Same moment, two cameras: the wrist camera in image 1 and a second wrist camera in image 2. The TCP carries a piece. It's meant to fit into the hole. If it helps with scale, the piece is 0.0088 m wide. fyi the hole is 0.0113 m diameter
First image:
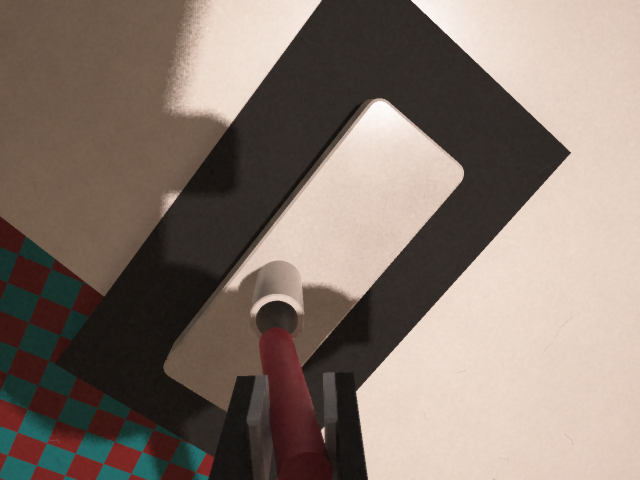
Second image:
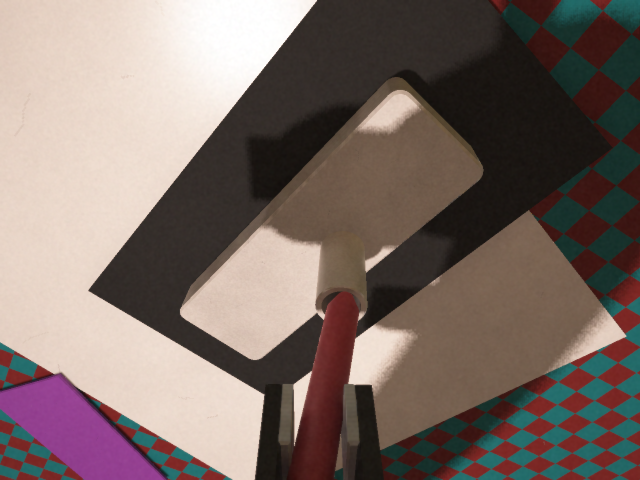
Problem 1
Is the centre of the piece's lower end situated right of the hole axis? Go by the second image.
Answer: yes
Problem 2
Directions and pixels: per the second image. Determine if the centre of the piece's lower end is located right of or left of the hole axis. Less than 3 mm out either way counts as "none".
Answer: none
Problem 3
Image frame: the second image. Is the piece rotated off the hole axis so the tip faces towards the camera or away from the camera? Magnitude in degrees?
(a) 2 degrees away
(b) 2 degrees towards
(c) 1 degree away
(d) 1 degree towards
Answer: b
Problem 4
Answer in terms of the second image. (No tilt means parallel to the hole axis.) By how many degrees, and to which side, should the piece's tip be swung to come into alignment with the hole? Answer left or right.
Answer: 7 degrees, left
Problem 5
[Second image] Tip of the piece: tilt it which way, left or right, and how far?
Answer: 7° to the left
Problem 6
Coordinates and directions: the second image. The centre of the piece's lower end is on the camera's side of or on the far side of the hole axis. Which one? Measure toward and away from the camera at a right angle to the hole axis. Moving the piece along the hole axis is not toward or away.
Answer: camera's side
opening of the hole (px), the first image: x=277, y=320
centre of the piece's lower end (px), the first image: x=274, y=335
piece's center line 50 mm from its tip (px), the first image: x=302, y=460
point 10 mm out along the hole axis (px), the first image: x=276, y=337
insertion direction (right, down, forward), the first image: [-0.07, -0.27, 0.96]
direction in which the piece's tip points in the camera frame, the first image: [-0.19, -0.22, 0.96]
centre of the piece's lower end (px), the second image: x=345, y=297
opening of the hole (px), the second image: x=341, y=306
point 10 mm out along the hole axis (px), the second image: x=340, y=332
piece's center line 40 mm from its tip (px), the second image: x=320, y=426
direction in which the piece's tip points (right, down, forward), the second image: [0.17, -0.57, 0.80]
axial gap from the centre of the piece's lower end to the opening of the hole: 0.6 mm
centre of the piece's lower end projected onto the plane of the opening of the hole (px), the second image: x=345, y=296
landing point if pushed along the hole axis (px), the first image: x=274, y=333
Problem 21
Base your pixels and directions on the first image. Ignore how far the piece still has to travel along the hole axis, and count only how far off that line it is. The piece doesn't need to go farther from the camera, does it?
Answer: No, it doesn't.
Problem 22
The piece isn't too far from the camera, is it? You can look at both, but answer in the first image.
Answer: Yes, it is.
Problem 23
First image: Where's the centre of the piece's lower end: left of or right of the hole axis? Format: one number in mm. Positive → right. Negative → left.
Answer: -0.6
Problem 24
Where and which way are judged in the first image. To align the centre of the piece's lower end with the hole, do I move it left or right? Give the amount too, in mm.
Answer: right, 0.6 mm
